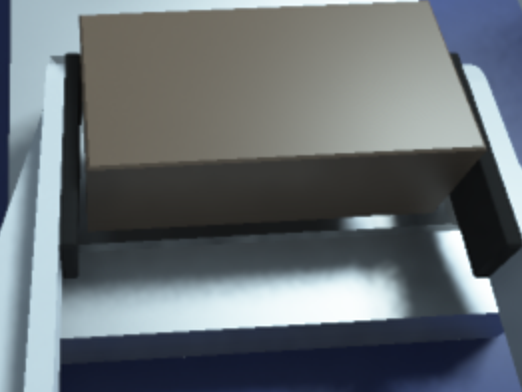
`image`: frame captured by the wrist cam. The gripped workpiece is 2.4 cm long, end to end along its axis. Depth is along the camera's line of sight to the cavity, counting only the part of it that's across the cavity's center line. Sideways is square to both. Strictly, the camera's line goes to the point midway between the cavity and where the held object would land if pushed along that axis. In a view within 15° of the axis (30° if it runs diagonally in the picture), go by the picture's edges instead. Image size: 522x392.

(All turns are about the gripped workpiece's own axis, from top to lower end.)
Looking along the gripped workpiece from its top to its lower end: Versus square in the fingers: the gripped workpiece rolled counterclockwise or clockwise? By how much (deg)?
3 degrees counterclockwise
